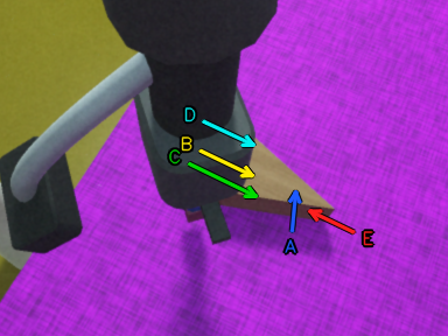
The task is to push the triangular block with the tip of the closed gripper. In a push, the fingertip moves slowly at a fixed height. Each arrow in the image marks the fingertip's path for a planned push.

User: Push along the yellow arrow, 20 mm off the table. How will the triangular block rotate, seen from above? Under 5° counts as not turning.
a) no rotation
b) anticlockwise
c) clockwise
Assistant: a
